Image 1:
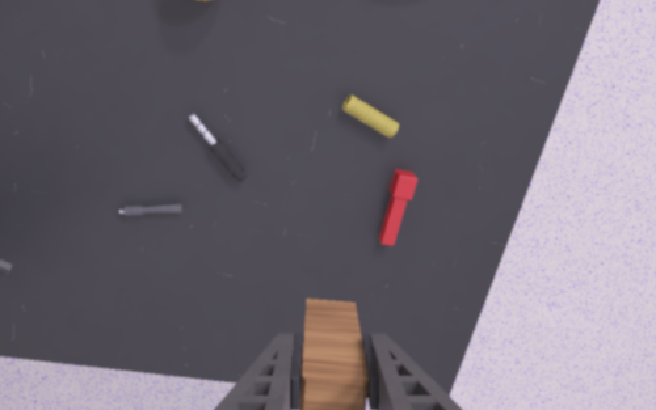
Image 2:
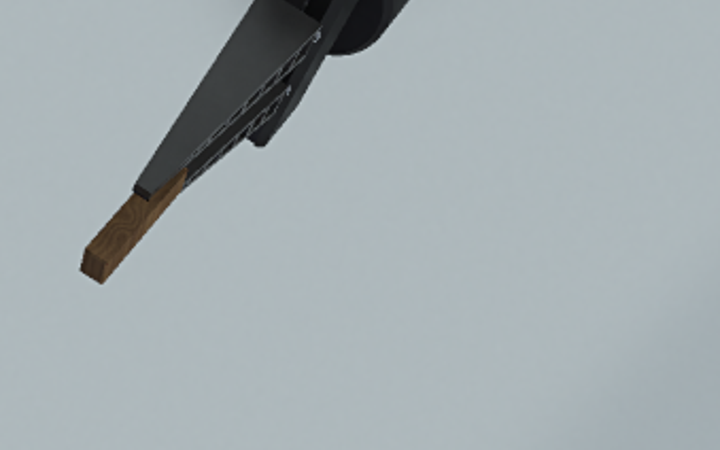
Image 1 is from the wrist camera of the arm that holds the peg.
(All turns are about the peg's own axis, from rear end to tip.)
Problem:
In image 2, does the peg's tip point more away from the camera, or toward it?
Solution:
toward

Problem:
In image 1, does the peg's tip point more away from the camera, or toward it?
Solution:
away

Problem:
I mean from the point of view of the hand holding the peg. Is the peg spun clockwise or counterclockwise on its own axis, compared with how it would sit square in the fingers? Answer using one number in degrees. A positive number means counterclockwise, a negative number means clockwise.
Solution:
-4.7
